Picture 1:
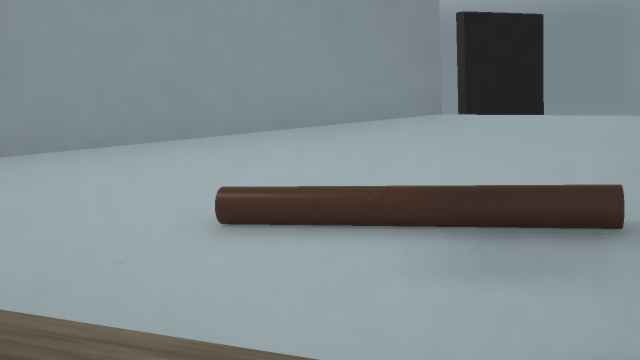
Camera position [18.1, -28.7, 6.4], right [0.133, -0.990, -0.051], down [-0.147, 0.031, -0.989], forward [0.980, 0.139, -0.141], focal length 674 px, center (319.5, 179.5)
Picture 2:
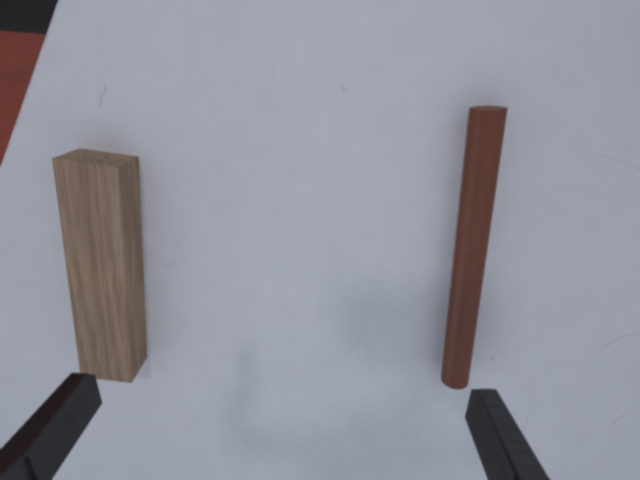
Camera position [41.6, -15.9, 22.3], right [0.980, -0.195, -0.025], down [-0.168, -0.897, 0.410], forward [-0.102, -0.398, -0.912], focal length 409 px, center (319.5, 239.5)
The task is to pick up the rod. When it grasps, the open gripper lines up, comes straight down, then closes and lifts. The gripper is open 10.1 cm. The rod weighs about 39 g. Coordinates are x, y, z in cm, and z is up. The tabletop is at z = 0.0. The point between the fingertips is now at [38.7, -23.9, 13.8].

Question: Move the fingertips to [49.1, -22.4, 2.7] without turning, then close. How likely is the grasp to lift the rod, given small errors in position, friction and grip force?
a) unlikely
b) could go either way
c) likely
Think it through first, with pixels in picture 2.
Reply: Open fingertips: [405, 164] and [615, 171]
Their height above the table: 2.7 cm
Way in: clear.
Between the pads: nothing. They close 0.9 cm short of it.
Answer: a
